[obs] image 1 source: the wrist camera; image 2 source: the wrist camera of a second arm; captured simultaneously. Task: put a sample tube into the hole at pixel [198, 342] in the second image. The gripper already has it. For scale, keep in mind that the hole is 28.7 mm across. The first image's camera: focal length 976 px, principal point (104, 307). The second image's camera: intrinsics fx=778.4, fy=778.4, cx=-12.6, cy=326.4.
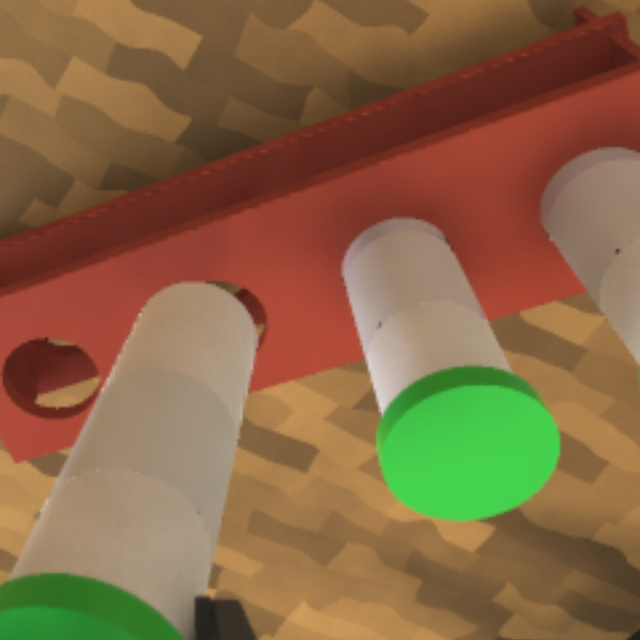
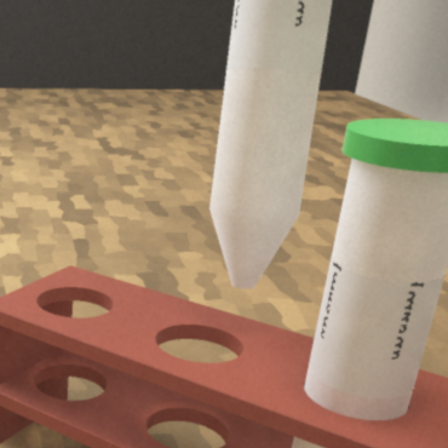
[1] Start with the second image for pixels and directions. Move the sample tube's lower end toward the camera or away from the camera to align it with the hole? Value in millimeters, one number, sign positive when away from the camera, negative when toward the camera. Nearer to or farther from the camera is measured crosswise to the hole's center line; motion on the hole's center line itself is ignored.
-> -15
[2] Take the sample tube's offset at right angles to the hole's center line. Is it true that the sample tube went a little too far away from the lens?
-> Yes
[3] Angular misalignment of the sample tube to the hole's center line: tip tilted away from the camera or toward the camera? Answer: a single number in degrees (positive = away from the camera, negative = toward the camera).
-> -11.6
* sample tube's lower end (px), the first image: (210, 297)
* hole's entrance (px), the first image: (215, 326)
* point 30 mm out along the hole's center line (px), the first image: (218, 389)
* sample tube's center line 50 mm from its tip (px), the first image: (178, 388)
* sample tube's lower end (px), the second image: (243, 286)
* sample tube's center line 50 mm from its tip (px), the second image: (264, 134)
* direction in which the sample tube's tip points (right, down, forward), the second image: [-0.05, 0.97, 0.25]
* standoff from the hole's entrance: 16 mm
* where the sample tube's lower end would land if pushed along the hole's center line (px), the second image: (236, 329)
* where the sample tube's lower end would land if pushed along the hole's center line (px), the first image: (209, 267)
